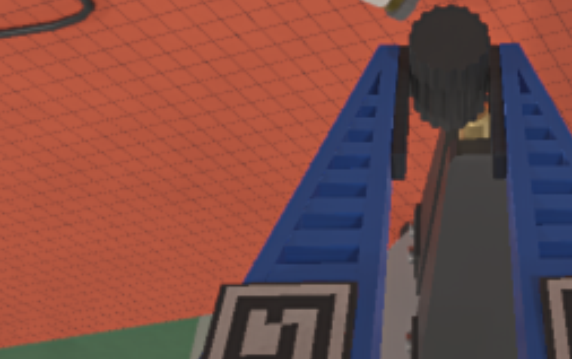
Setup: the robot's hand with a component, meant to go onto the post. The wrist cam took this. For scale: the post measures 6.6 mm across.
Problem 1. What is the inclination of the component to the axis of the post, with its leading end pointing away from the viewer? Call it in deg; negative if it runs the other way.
0

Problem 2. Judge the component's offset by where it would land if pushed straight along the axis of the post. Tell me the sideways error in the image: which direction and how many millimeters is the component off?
Left, 5.1 mm

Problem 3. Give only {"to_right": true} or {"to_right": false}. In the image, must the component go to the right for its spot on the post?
{"to_right": true}

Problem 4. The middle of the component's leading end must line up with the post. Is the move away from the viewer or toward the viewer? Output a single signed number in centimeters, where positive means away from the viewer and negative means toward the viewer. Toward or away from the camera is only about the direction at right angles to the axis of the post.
0.93

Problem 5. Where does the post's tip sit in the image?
[475, 110]

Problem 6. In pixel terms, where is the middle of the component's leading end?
[449, 97]

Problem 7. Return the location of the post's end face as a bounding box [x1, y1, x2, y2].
[463, 100, 486, 120]

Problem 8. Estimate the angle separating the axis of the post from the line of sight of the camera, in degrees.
30

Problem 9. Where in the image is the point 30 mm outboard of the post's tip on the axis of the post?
[478, 27]

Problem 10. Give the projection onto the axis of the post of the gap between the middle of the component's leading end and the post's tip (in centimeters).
2.06

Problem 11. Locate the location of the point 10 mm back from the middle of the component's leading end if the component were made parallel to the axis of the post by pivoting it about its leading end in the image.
[449, 67]

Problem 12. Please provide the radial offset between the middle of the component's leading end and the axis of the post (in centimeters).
1.06
